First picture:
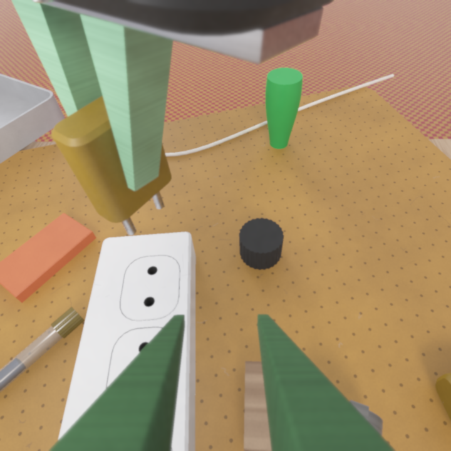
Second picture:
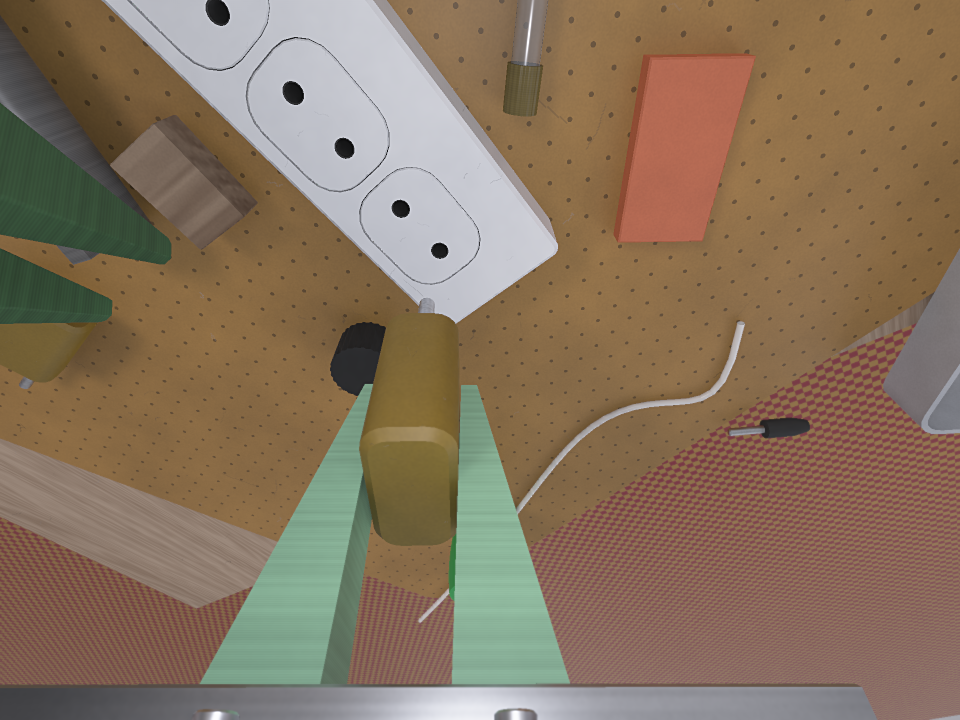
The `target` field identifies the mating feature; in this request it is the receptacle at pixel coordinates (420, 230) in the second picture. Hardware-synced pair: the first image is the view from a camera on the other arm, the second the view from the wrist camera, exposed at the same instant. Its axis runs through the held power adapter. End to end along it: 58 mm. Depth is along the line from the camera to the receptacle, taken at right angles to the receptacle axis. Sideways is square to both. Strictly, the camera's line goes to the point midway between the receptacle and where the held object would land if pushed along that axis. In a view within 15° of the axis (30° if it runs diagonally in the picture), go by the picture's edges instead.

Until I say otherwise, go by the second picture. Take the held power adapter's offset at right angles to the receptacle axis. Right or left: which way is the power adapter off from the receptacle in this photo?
It's off to the right.

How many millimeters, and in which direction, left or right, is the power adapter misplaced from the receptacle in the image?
7.9 mm, right

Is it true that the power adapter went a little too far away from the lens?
Yes

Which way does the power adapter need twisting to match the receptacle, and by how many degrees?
Counterclockwise, 40°

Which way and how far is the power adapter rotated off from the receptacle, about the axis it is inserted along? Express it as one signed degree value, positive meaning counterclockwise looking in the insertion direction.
-40°

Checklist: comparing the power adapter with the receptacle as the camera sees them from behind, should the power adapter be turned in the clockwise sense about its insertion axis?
No
